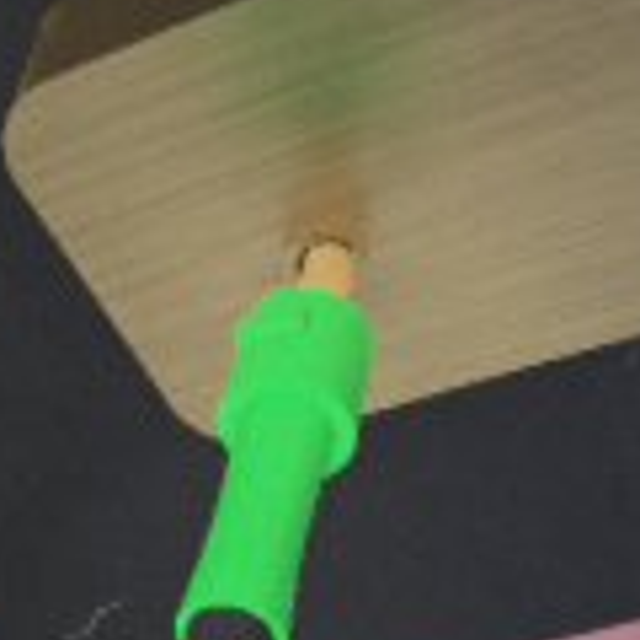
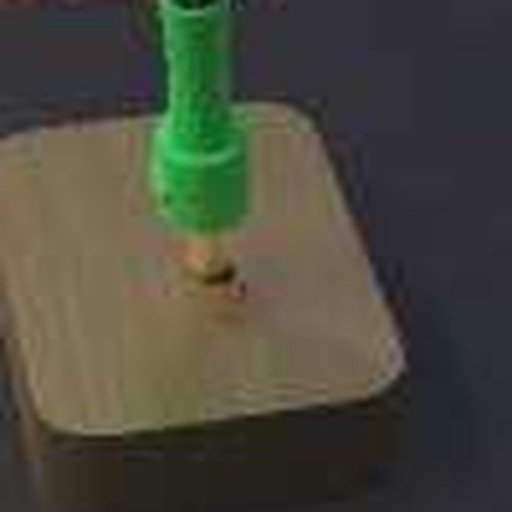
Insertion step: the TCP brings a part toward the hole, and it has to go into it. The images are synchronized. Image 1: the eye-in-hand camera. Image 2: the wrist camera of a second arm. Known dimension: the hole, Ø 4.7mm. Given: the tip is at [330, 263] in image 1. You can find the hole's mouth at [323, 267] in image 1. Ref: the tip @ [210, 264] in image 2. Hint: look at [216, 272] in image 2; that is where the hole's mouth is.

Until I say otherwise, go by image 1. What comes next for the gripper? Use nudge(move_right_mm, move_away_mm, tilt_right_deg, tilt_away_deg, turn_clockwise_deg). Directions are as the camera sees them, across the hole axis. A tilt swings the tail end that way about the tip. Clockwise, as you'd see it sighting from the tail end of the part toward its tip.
nudge(-0.5, 0.9, 6, 0, 0)
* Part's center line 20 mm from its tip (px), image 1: [288, 418]
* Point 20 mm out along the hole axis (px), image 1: [310, 427]
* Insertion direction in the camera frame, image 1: [0.10, -0.80, 0.59]
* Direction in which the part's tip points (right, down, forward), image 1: [0.21, -0.78, 0.59]
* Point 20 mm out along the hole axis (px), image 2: [215, 137]
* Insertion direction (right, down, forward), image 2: [0.00, 0.82, 0.58]
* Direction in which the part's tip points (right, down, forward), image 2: [0.04, 0.75, 0.66]
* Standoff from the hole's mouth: 0.5 mm
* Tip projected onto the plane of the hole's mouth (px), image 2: [210, 267]
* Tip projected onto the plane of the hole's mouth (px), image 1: [330, 259]

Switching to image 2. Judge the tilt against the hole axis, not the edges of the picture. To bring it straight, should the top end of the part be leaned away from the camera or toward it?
Lean it 6 degrees away from the camera.
